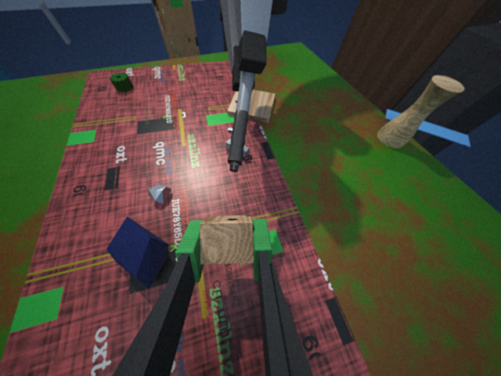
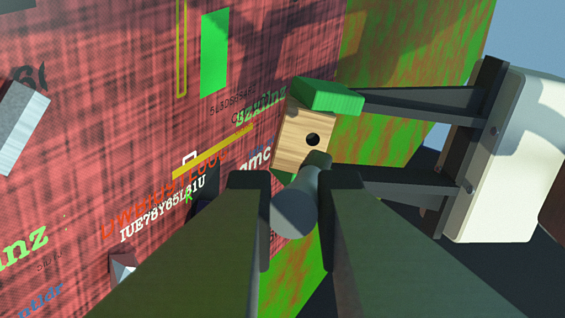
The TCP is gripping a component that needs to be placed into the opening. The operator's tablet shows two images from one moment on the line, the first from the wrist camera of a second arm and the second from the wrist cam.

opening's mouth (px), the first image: [232, 219]
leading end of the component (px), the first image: [233, 170]
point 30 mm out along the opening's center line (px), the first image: [231, 169]
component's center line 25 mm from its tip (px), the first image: [239, 132]
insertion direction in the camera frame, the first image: [0.02, 1.00, 0.01]
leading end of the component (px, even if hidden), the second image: [319, 160]
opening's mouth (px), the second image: [312, 139]
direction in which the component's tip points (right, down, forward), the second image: [0.15, -0.15, 0.98]
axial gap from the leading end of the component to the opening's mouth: 29 mm
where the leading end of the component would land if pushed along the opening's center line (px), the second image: [315, 137]
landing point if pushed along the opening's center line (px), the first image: [234, 219]

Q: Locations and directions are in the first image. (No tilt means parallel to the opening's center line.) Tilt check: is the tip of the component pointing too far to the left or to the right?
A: left

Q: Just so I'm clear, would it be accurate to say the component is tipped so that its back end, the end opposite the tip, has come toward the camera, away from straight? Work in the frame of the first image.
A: No

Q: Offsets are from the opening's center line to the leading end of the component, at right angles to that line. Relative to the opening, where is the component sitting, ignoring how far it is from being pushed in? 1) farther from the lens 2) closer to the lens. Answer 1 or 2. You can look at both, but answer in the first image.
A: 2
